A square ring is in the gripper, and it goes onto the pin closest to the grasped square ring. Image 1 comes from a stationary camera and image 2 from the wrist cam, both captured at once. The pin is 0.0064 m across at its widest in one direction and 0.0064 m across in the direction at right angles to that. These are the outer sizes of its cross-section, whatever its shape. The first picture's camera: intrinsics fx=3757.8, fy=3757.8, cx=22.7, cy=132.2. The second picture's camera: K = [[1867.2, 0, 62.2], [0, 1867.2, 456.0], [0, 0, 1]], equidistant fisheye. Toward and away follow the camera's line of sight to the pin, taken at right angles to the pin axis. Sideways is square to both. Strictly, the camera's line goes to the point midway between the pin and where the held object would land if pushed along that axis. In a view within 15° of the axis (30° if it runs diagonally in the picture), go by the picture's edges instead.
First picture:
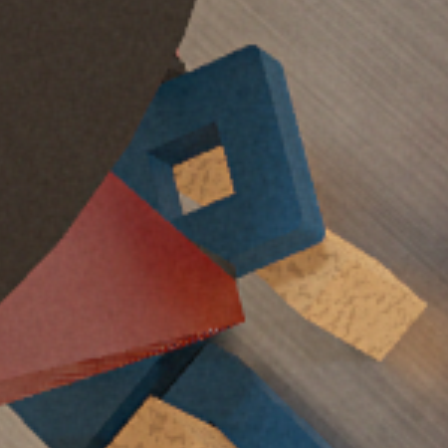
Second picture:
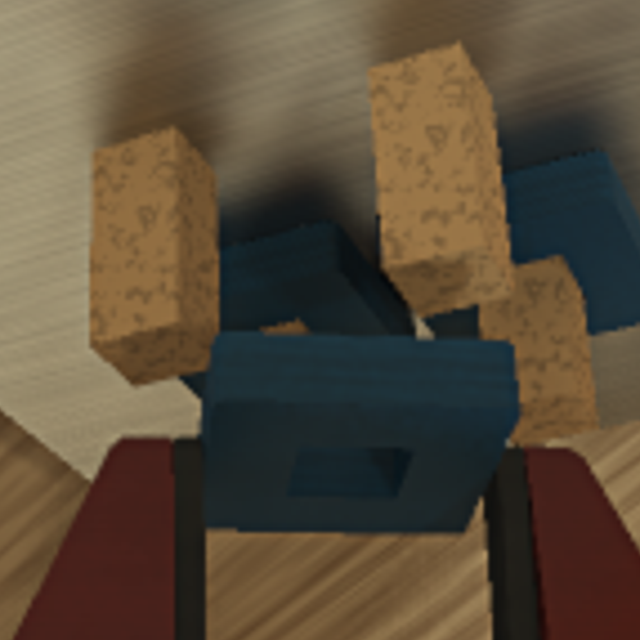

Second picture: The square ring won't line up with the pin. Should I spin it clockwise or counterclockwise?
Spin it 30° counterclockwise.
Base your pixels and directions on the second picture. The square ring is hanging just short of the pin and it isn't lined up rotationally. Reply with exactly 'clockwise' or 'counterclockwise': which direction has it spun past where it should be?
clockwise
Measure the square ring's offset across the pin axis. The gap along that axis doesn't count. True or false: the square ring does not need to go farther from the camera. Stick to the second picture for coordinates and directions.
True
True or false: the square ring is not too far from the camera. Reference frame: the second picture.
False
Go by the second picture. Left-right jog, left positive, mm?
-6.9 mm
